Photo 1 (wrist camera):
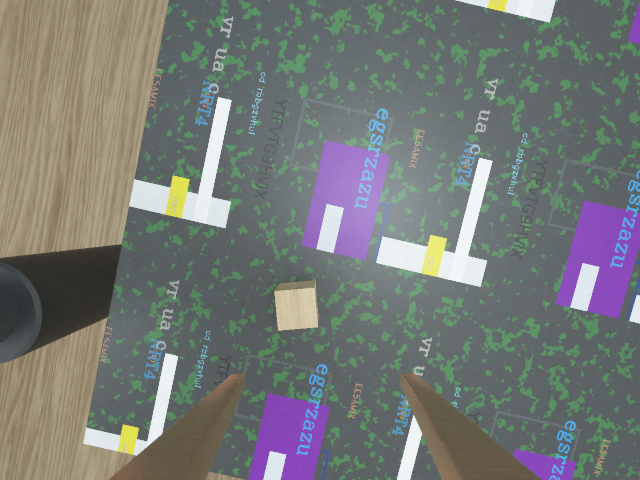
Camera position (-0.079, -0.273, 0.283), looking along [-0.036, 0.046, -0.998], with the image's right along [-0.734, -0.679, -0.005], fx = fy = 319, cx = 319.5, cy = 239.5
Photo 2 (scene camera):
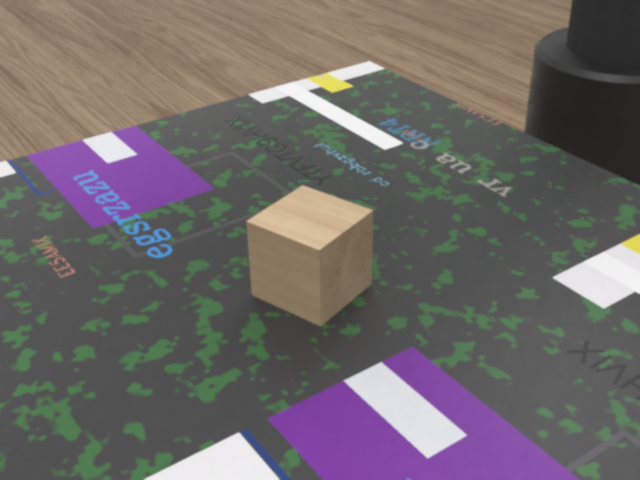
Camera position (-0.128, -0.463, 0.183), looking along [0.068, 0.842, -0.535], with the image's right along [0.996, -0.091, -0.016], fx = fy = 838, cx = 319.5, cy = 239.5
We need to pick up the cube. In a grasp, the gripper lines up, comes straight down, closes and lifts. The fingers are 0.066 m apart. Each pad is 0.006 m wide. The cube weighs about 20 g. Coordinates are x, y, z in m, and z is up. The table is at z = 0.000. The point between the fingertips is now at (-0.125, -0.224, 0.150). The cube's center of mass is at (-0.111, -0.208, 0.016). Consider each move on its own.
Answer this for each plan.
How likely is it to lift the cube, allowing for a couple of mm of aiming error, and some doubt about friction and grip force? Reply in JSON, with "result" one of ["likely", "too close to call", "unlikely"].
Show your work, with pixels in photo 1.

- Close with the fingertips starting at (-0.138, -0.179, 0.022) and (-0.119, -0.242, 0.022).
Open fingertips: (297, 353) and (332, 282)
Their height above the table: 0.022 m
Way in: clear.
The fingers overlap it by 0.010 m from their tips.
They meet a corner or a slope.
That's too steep for friction to hold.
Answer: {"result": "unlikely"}

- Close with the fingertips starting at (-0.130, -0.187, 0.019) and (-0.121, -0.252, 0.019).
Open fingertips: (297, 338) and (342, 274)
Their height above the table: 0.019 m
Way in: clear.
The fingers overlap it by 0.014 m from their tips.
They meet a corner or a slope.
That's too steep for friction to hold.
Answer: {"result": "unlikely"}

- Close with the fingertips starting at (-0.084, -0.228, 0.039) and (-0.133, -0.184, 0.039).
Open fingertips: (287, 269) and (294, 352)
Their height above the table: 0.039 m
Way in: clear.
Between the pads: nothing. They close 0.007 m short of it.
Answer: {"result": "unlikely"}
